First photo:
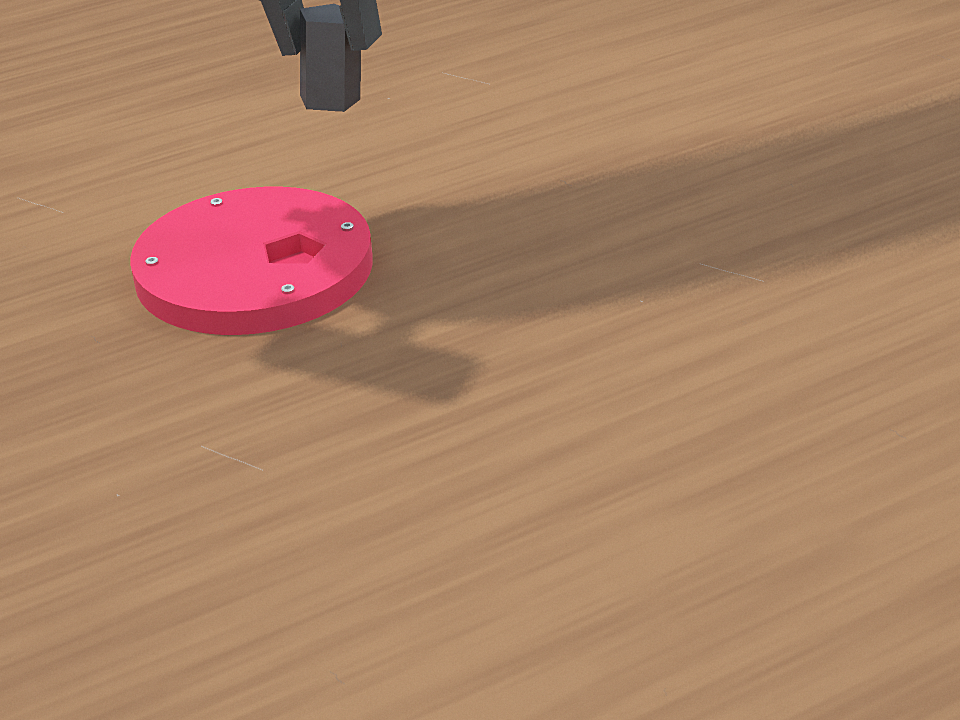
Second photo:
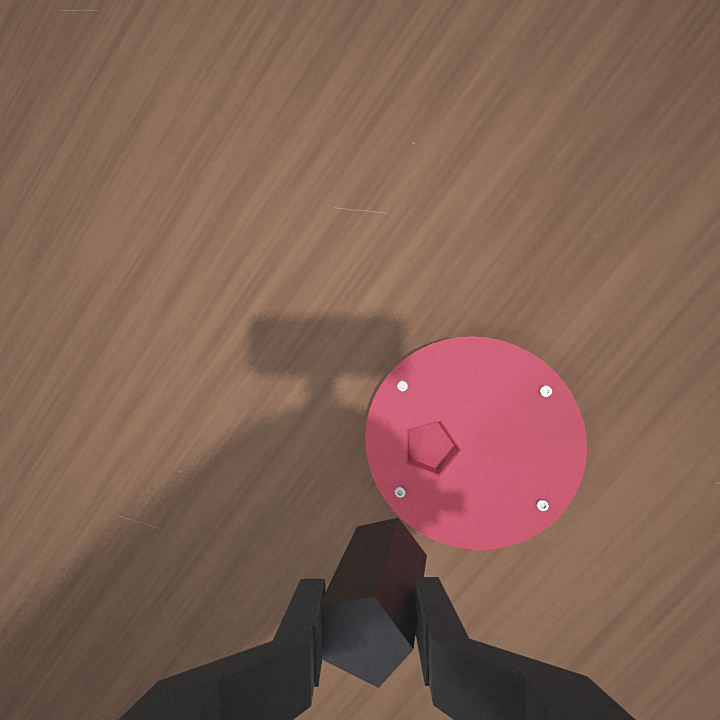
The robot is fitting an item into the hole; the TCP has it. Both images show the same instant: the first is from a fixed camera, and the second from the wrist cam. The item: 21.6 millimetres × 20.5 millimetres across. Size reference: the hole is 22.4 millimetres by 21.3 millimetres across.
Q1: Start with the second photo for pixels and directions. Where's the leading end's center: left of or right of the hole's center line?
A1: Left
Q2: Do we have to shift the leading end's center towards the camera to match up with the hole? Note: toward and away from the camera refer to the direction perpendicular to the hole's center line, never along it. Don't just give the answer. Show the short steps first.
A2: The second photo: leading end at (388, 550), hole at (430, 448)
The first photo: leading end at (328, 101), hole at (292, 248)
Let g be the gap along the axis, d the offset away from the second photo's camera, and s the offset to the right in the second photo
s ≈ -7.6 mm
In the second photo it looks 31.0 mm out along the axis: 0.23 g + 0.97 d + 0.1 s = 31.0
In the first photo it looks 50.0 mm out along the axis: 0.86 g + 0.38 d + 0.34 s = 50.0
Solving: g = 52.1 mm, d = 20.4 mm
=> Yes
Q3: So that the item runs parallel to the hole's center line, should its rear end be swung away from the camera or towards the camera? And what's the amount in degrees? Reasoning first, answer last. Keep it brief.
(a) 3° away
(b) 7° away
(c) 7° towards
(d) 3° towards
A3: If it were straight, the item would be seen about 28° from end-on
It's seen about 35° from end-on
Its rear end leans 35 - 28 = 7° away from the camera, so its leading end points towards the camera
=> c
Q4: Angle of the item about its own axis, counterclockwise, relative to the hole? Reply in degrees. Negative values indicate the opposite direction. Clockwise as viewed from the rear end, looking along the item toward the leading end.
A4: 2
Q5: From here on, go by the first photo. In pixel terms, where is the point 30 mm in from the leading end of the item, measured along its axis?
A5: (329, 19)
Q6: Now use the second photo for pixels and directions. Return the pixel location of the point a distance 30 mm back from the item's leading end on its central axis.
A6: (362, 633)
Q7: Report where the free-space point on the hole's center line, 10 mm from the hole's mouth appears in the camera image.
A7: (430, 454)
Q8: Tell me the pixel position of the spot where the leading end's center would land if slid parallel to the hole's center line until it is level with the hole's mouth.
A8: (403, 490)
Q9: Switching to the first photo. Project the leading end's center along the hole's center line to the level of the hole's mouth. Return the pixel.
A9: (343, 228)
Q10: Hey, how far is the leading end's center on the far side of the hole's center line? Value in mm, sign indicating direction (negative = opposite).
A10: 10.3
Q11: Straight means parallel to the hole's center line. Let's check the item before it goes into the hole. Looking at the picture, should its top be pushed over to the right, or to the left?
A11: Left
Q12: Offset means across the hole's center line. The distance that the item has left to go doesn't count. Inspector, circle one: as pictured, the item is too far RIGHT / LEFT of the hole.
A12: Right
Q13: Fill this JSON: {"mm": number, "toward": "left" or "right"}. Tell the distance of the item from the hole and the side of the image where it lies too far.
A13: {"mm": 19.1, "toward": "right"}
